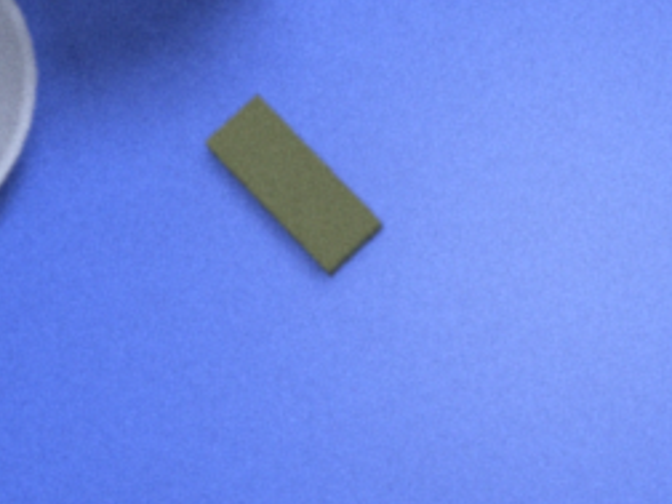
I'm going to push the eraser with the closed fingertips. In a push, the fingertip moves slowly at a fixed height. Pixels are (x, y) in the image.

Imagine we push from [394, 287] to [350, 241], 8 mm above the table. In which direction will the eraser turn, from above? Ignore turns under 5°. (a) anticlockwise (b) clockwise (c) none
c
